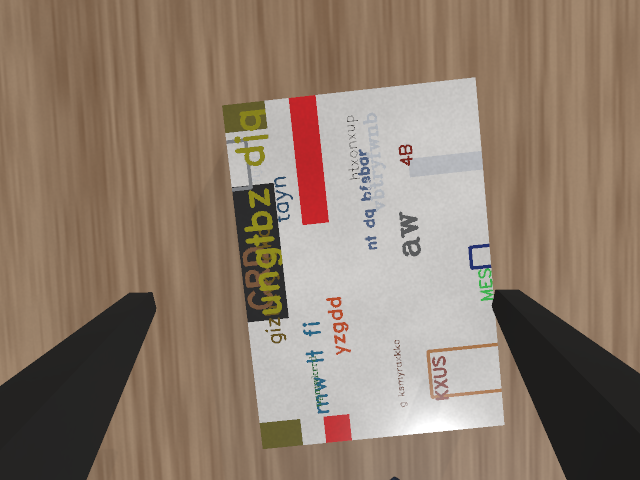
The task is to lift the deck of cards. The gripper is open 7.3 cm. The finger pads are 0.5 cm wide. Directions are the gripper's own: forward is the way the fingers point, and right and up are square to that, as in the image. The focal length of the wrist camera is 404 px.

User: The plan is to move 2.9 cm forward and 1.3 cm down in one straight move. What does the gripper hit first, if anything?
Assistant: The deck of cards
